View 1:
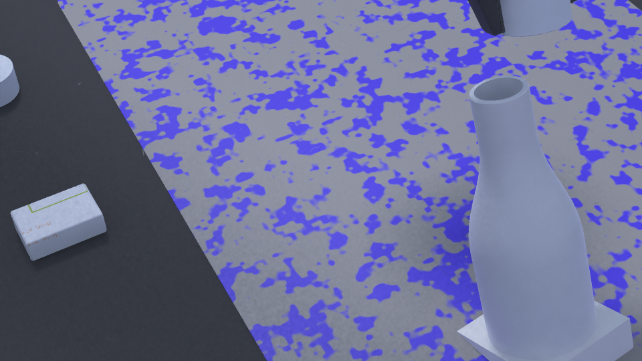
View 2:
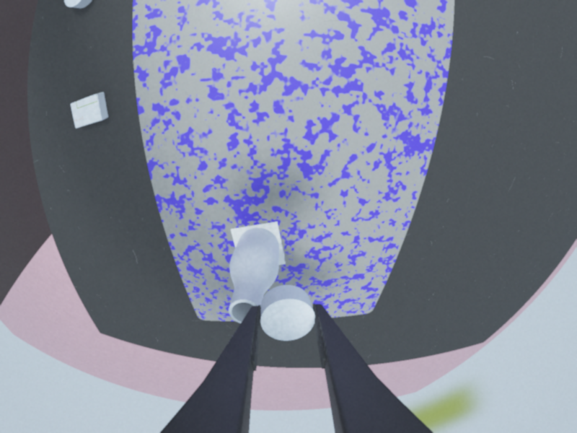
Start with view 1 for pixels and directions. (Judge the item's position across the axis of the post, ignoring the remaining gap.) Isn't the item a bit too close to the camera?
No
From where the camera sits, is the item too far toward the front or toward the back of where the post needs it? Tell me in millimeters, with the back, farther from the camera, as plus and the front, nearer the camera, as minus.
+21 mm
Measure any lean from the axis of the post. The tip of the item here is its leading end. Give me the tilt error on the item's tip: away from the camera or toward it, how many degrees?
Toward the camera, 4°
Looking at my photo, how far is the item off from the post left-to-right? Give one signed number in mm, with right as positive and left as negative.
+13 mm
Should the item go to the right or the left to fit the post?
It should go to the left.
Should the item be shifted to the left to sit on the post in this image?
Yes
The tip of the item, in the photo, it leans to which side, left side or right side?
left
